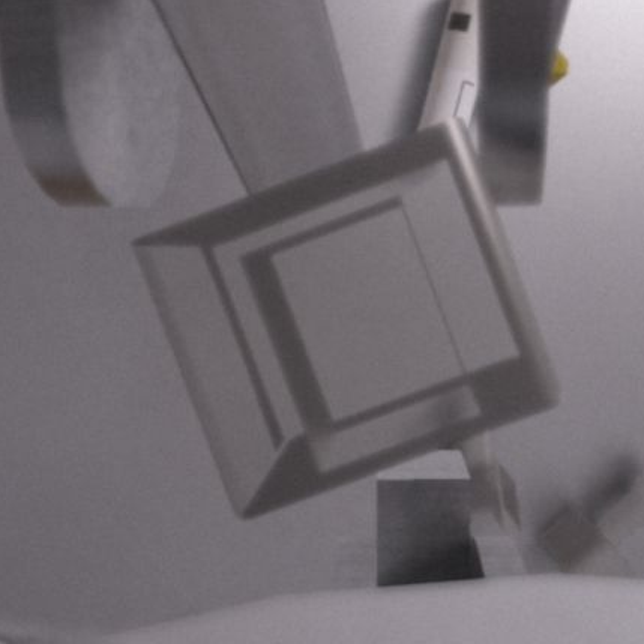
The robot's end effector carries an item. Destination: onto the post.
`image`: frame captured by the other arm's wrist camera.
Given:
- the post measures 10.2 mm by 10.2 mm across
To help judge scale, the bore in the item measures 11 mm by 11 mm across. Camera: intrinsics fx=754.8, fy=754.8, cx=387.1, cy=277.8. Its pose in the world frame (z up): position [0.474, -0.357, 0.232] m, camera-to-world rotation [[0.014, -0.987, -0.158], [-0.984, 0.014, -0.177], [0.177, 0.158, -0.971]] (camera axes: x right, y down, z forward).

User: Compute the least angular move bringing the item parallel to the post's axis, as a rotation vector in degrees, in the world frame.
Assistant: [-2, -6, -20]

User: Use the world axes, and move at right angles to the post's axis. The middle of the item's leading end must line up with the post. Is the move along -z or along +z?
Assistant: -z

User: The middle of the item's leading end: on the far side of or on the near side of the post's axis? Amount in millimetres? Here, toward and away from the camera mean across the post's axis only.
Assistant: near side, 32 mm

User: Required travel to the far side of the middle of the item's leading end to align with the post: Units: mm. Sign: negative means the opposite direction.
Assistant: 32

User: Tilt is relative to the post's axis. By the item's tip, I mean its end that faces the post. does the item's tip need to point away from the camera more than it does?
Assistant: yes

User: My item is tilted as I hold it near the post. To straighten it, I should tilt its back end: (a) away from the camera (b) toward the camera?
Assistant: b

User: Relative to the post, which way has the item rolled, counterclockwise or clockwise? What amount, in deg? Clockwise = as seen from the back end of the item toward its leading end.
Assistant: clockwise, 2 degrees

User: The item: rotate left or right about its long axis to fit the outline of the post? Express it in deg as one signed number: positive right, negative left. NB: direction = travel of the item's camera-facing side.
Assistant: 2

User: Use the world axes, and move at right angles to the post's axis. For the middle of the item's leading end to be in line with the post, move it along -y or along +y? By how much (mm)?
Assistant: -y, 9 mm

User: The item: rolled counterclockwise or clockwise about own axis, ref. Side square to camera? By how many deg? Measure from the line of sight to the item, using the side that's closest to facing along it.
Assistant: clockwise, 5 degrees

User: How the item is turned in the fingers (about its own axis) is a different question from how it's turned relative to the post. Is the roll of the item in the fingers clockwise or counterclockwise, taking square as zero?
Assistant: counterclockwise

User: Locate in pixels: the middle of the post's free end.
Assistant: x=421, y=464

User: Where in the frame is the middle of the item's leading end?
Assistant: x=401, y=424

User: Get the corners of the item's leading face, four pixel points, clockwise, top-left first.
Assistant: x=288, y=438, x=518, y=353, x=571, y=403, x=230, y=527

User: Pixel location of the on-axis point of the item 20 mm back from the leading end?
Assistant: x=303, y=162

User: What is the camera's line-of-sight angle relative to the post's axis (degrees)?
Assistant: 72 degrees

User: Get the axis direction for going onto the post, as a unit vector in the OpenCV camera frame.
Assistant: [0.00, 1.00, 0.07]

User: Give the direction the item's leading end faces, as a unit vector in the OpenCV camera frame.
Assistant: [0.35, 0.94, 0.02]

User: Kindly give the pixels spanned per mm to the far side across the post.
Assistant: 2.8

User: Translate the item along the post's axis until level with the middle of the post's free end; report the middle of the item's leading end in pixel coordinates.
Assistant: x=401, y=604
